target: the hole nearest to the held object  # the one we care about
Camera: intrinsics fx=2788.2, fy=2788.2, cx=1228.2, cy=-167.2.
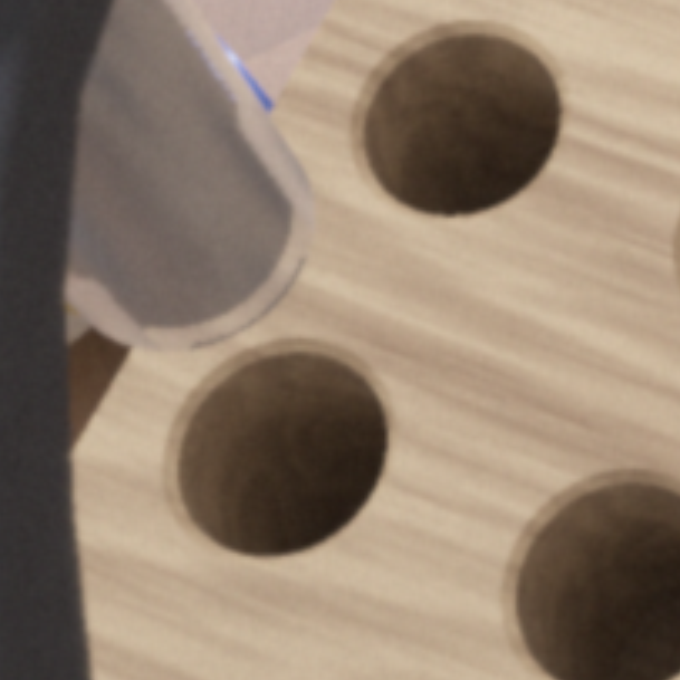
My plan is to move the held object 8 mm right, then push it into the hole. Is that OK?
Not yet. That move goes the wrong way. Swing the held object's back end 4° left, pivoting on its tip. Shift the held object 8 mm left. Then push it straight in.
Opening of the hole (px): (279, 449)
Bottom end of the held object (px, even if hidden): (192, 236)
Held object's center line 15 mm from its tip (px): (110, 136)
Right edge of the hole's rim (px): (384, 449)
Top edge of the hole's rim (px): (296, 348)
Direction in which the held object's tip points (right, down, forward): [-0.06, 0.45, 0.89]
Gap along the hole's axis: 41 mm
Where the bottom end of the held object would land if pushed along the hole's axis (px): (397, 449)
